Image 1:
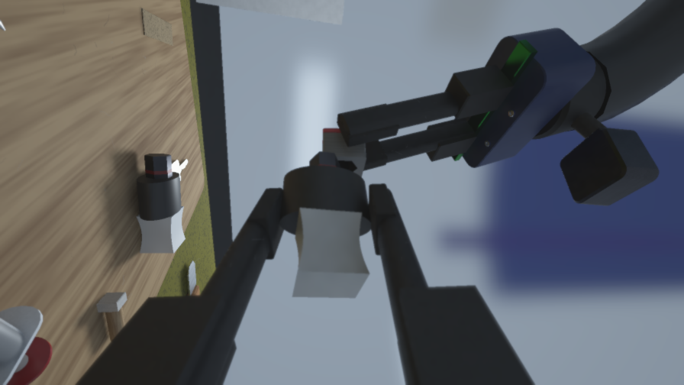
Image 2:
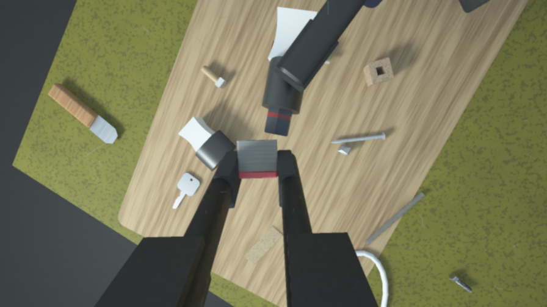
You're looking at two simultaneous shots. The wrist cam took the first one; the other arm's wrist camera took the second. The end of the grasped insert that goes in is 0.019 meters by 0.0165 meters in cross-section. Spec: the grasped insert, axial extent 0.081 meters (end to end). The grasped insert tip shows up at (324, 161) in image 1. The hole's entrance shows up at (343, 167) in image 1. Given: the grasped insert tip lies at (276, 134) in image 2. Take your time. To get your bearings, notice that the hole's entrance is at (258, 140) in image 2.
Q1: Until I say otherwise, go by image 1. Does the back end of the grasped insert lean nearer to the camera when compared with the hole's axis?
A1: Yes
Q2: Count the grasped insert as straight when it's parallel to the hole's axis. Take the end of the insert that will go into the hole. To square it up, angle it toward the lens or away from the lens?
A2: Toward the lens
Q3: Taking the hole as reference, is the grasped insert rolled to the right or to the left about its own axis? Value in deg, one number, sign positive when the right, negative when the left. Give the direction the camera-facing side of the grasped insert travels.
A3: 8
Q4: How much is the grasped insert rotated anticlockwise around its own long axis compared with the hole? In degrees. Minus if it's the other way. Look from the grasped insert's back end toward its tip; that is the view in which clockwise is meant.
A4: -8
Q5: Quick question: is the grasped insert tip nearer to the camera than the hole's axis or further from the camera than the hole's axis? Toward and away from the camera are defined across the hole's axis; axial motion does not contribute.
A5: Nearer
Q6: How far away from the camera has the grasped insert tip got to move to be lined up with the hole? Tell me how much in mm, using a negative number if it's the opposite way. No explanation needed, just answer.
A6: 13
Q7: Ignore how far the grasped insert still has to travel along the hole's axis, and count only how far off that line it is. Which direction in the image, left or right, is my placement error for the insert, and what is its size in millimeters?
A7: Left, 12 mm
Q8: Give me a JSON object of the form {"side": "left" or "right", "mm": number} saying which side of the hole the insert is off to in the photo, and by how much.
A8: {"side": "left", "mm": 12}
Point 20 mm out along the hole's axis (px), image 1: (344, 194)
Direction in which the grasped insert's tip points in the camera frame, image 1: [-0.07, -0.75, 0.66]
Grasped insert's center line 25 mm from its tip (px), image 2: (282, 100)
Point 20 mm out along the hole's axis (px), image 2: (257, 110)
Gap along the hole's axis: 4 mm
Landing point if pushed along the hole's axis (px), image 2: (276, 139)
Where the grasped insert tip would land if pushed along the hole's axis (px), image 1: (324, 156)
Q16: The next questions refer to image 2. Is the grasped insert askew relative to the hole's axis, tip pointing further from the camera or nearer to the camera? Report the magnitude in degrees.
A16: 2° further
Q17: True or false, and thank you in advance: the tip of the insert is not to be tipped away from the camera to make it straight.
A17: True
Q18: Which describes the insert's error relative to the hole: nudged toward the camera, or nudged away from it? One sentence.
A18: It's nudged away from the camera.
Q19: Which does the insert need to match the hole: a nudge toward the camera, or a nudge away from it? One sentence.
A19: It needs a nudge toward the camera.
